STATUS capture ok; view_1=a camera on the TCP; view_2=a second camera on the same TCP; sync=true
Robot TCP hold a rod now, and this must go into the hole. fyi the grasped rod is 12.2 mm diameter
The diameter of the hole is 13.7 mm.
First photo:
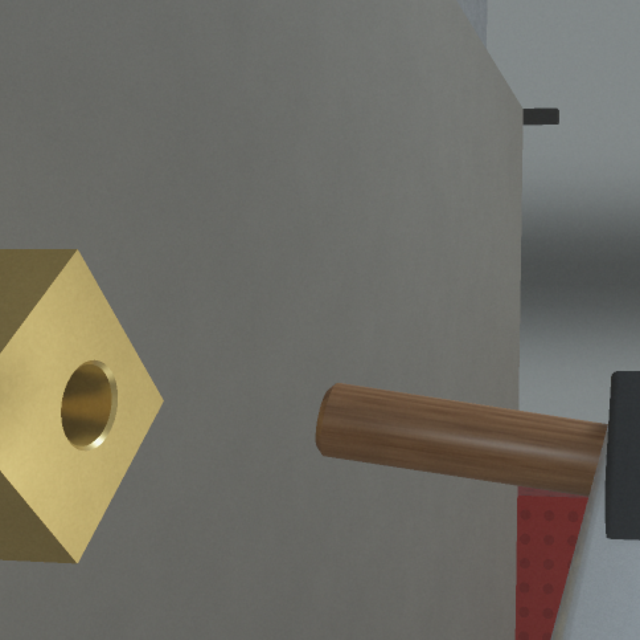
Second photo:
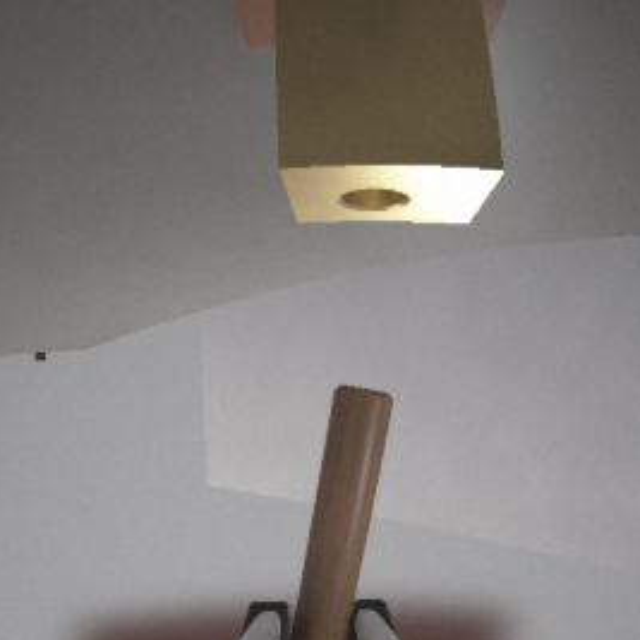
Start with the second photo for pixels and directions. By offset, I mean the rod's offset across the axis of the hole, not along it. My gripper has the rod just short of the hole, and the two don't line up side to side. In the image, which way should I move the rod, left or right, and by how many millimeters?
Right, 3.1 mm
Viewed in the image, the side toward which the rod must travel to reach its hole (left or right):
Right
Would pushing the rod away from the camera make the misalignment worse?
Yes
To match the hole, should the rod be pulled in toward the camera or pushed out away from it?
Pulled in
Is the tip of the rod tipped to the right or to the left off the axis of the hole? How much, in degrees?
Right, 11°
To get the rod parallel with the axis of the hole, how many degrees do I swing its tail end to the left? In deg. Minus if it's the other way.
-11
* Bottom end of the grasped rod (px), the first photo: [324, 418]
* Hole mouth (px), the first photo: [90, 405]
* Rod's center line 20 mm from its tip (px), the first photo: [443, 436]
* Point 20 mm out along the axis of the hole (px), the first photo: [203, 408]
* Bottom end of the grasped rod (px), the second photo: [365, 388]
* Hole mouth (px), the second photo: [374, 200]
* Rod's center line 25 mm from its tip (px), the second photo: [343, 507]
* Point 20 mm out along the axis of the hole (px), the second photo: [378, 292]
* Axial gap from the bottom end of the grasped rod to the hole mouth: 0.0397 m
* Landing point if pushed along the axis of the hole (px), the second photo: [359, 202]
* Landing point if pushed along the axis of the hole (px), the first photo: [101, 412]
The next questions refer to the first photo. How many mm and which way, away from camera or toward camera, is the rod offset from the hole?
3.0 mm away from the camera.
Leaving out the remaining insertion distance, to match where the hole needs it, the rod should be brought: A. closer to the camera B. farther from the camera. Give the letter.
A
